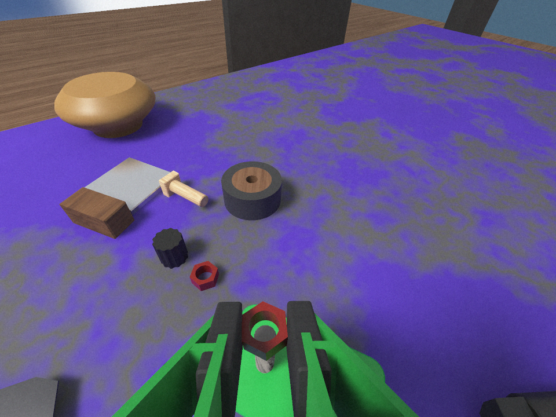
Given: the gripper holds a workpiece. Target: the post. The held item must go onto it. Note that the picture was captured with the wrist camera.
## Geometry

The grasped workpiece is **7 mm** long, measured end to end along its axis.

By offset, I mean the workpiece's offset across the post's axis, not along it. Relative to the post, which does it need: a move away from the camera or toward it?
away
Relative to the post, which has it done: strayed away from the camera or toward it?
toward
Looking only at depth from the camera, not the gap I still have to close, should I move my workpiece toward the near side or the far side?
Toward the far side.
